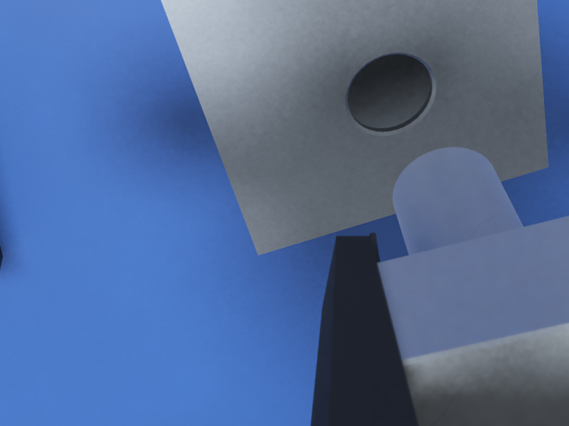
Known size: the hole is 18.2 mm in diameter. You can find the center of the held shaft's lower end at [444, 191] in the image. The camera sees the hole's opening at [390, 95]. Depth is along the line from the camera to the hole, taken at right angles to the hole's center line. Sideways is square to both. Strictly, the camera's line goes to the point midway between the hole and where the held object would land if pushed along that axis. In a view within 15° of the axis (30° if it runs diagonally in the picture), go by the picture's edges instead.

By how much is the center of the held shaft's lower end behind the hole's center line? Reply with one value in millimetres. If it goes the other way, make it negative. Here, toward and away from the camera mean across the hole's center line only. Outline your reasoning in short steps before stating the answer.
Tip at [444, 191], hole at [390, 95]
Gap along the axis ≈ 42.3 mm
Pushed straight in, it lands at [383, 78]
Its miss has a component of 18.8 px toward the viewer
Scale that way ≈ 4.08 px/mm
Offset = 18.8 / 4.08 = 4.6 mm
=> -4.6
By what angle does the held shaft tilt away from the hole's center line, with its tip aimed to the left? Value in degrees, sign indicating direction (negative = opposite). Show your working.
Tip at [444, 191]
30 mm back along its center line: [493, 312]
If it were straight, that would be at [509, 312]
The difference has a component of 14.5 px to the left
At about 7.48 px/mm, that's 14.5 / 7.48 = 1.9 mm
Its tail end leans asin(1.9 / 30) = 4° that way, so its tip points to the right
=> -4
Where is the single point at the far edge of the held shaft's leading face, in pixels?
[463, 226]
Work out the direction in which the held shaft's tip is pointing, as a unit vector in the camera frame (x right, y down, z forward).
[-0.01, -0.63, 0.78]
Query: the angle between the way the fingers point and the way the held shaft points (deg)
14°
